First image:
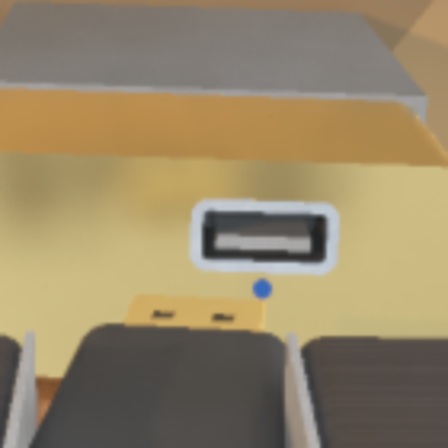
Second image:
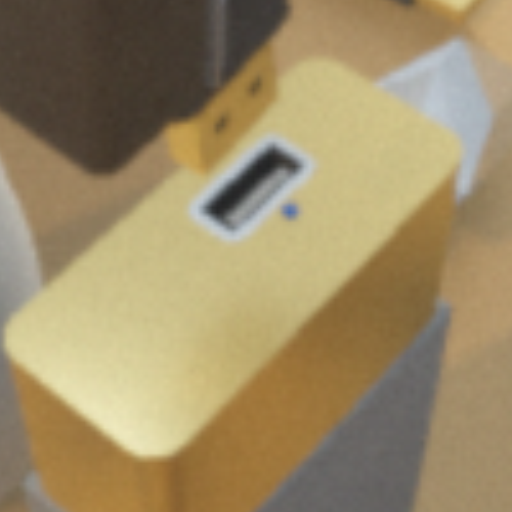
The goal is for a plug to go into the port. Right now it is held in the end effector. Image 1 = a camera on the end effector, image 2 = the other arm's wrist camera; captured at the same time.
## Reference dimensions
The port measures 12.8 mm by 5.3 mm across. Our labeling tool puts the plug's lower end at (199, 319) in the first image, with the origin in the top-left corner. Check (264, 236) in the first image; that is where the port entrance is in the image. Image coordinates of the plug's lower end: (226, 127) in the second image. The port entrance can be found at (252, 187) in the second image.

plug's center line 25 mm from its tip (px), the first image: (167, 427)
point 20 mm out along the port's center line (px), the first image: (279, 300)
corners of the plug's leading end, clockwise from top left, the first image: (134, 292), (265, 299), (265, 346), (134, 339)
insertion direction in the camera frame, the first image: [0.01, -0.17, 0.99]
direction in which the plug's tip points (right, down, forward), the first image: [0.14, -0.17, 0.98]
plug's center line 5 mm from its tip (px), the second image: (220, 98)
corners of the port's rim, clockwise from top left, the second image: (197, 210), (271, 142), (307, 164), (233, 234)
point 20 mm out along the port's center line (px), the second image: (252, 65)
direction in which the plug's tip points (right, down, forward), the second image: [0.12, 0.62, 0.78]
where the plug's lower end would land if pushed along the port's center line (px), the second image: (228, 238)
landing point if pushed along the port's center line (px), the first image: (194, 258)

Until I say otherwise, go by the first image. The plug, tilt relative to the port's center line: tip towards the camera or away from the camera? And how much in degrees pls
away, 1°

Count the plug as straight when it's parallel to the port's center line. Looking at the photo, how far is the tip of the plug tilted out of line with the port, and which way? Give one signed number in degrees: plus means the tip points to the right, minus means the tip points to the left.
7°

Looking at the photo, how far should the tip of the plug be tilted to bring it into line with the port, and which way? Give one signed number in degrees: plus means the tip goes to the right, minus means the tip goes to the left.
-7°

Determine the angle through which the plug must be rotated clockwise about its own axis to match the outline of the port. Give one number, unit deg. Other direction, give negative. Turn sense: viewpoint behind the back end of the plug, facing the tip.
2

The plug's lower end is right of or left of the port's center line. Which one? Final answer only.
left

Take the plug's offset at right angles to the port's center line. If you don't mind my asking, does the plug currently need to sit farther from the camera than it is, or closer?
closer

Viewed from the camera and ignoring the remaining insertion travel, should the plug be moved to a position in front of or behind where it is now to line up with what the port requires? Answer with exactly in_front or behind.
in_front

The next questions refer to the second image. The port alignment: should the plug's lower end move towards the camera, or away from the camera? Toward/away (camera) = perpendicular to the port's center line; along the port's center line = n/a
away

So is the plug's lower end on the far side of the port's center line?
no
